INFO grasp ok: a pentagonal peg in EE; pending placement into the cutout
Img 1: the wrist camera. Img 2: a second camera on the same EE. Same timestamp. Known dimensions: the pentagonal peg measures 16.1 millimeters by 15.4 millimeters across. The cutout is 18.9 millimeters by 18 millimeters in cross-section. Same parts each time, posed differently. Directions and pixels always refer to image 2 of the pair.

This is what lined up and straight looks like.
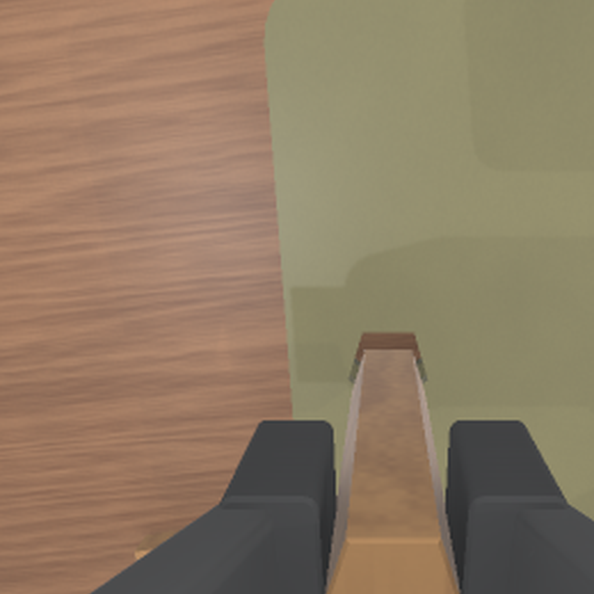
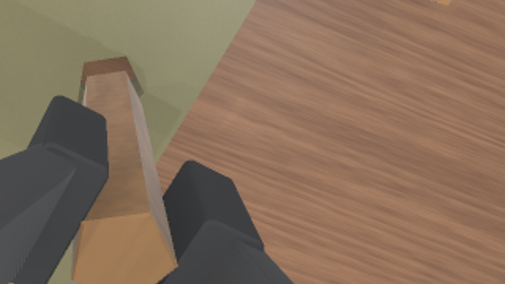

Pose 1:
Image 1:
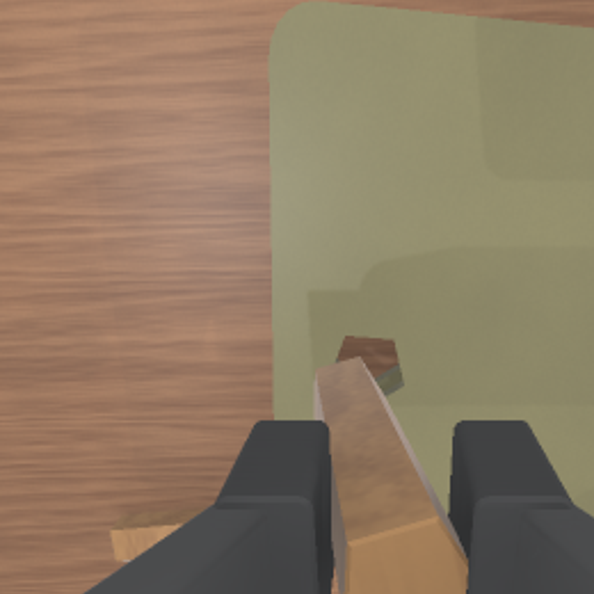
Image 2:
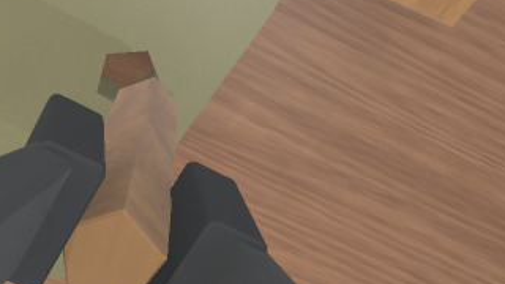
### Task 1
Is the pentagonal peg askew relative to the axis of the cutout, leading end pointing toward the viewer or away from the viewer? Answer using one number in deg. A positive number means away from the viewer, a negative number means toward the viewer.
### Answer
3

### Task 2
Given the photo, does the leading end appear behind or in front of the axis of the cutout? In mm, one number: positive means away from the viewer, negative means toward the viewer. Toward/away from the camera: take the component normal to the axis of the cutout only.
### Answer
3
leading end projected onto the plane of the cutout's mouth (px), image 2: (141, 87)

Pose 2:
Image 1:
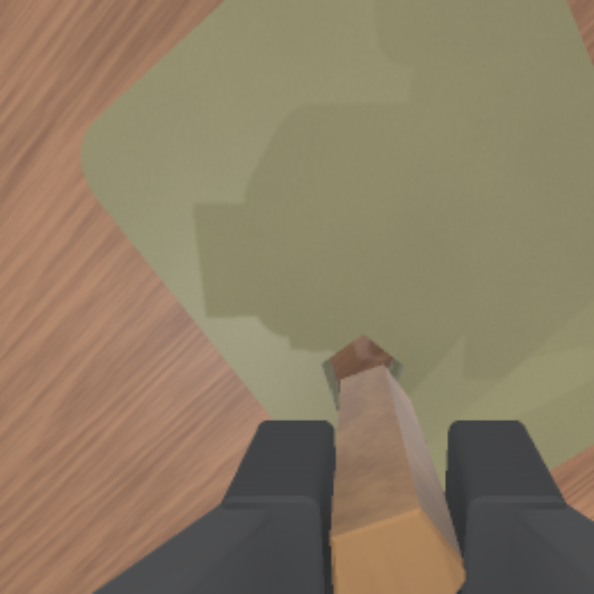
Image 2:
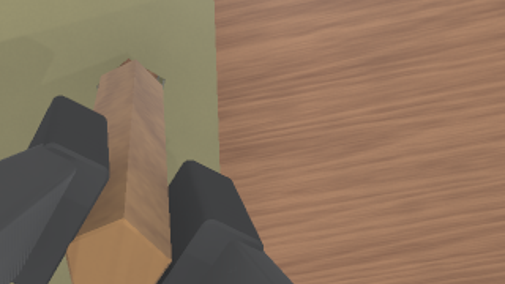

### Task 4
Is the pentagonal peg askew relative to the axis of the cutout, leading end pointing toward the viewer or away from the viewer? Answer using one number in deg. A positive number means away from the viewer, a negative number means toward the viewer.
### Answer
-2

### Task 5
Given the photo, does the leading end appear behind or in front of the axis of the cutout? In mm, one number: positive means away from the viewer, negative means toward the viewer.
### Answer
-4
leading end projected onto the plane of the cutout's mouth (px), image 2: (130, 81)
